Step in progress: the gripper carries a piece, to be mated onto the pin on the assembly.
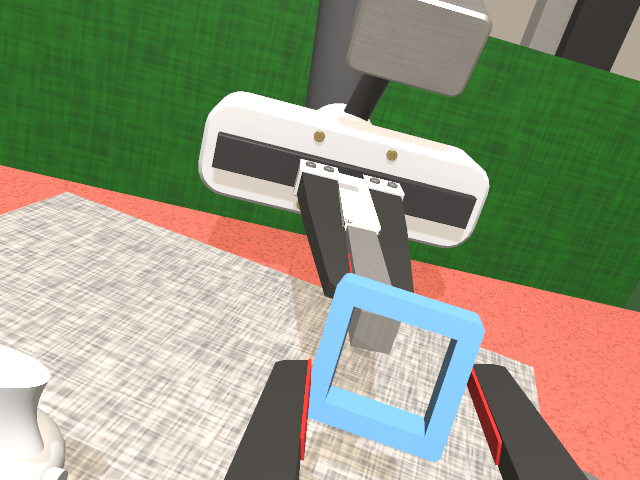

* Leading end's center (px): [391, 356]
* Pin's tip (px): [375, 333]
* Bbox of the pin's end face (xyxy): [350, 311, 401, 354]
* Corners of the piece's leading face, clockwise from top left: [345, 270], [481, 314], [437, 442], [307, 396]
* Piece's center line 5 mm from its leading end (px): [390, 364]
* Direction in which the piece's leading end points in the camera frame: [0.16, -0.12, 0.98]
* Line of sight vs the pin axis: 33 degrees
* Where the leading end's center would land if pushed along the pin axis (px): [381, 314]
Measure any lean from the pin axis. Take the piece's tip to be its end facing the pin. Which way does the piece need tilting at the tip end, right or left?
Left
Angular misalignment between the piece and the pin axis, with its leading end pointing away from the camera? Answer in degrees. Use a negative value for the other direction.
+17
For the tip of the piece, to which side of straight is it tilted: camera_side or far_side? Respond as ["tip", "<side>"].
["tip", "far_side"]
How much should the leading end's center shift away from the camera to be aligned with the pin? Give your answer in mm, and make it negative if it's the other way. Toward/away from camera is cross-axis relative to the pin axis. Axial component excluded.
+4.8
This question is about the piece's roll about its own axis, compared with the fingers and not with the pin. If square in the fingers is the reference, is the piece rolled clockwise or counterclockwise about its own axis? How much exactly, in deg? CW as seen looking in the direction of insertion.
15 degrees clockwise
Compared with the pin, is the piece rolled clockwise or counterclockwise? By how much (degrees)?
0 degrees
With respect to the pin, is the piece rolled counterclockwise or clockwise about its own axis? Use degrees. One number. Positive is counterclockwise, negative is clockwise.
0
